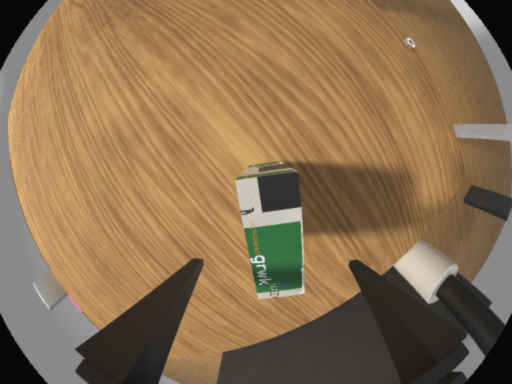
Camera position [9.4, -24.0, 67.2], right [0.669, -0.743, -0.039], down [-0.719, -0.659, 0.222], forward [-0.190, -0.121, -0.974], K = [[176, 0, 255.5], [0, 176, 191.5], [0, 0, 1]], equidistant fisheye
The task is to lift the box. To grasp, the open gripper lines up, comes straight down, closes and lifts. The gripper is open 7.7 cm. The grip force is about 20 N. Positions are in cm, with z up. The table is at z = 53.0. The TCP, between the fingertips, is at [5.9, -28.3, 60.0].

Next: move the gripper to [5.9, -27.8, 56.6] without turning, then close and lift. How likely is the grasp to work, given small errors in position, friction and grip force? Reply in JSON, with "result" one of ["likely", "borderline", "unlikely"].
{"result": "likely"}
